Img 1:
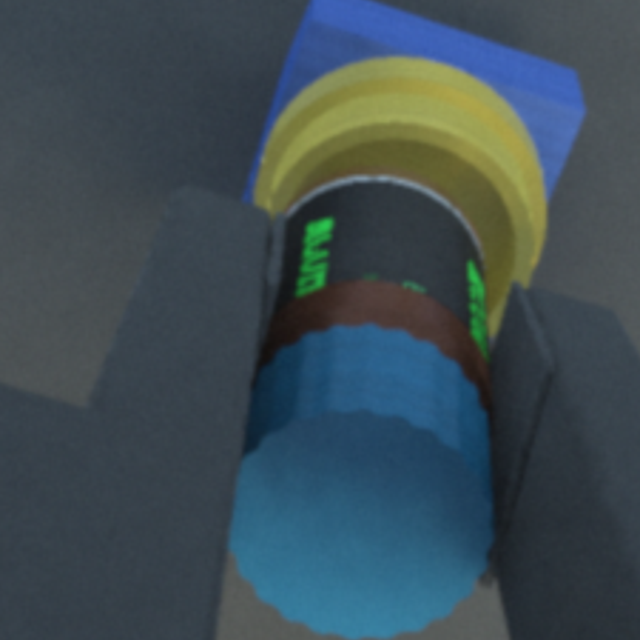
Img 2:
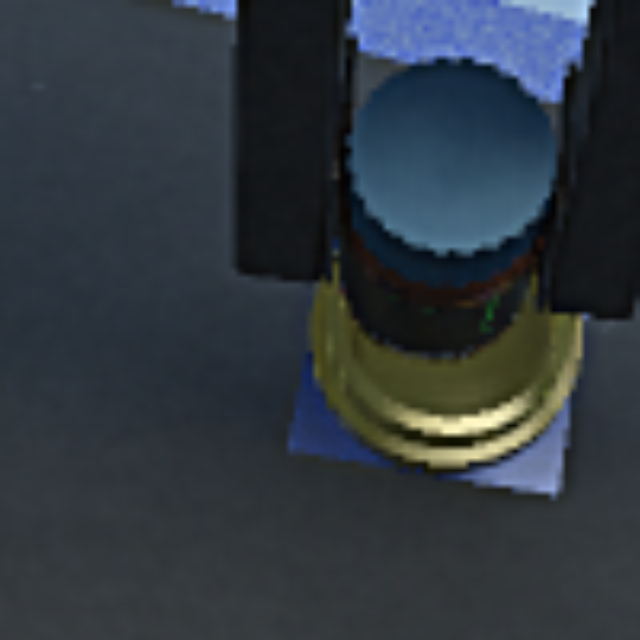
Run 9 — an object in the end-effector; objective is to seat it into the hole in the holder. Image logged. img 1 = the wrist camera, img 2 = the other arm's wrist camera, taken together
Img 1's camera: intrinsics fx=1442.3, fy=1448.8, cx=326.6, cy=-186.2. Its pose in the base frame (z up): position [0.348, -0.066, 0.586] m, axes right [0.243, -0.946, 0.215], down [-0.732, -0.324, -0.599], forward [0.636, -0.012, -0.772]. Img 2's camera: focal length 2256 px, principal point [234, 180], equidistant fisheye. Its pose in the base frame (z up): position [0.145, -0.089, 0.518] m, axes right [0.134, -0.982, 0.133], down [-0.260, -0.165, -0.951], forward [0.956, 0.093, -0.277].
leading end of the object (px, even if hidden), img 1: [376, 254]
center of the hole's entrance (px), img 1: [397, 247]
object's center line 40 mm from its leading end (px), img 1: [359, 500]
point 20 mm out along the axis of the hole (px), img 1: [393, 348]
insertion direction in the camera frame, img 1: [0.07, -0.24, 0.97]
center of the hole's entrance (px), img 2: [451, 312]
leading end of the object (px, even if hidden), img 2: [432, 276]
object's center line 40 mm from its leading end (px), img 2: [451, 163]
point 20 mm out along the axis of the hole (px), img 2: [461, 264]
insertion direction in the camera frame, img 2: [0.03, 0.35, 0.94]
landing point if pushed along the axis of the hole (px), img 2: [429, 292]
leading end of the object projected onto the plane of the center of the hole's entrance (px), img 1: [378, 222]
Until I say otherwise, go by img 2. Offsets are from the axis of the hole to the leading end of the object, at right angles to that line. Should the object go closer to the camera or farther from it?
Closer
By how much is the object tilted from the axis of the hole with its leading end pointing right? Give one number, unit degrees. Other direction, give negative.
0
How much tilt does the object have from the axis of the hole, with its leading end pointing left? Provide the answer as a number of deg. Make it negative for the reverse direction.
0
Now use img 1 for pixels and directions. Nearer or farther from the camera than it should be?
nearer
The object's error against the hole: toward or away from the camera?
Toward
